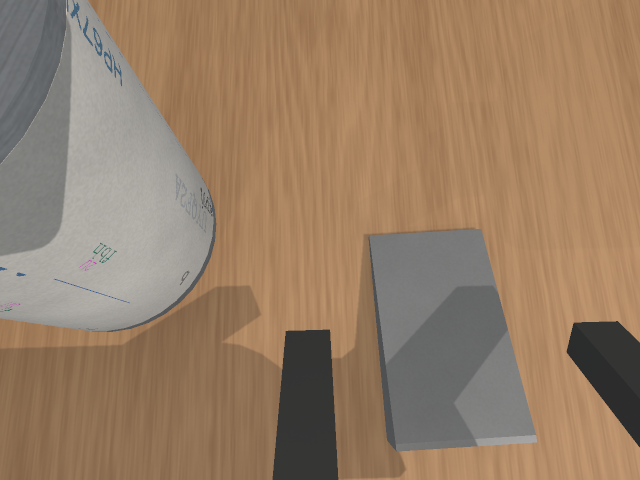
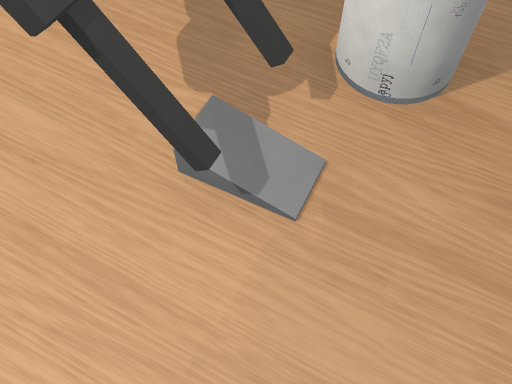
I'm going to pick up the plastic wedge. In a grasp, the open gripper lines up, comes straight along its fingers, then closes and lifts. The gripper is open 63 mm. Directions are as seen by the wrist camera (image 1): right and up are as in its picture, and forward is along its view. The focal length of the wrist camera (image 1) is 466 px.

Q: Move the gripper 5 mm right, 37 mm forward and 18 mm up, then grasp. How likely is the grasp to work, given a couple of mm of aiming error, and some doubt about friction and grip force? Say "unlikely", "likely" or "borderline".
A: borderline

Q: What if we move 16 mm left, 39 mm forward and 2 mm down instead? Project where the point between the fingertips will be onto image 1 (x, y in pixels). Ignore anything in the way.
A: (372, 322)

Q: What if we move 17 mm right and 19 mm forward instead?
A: (488, 326)
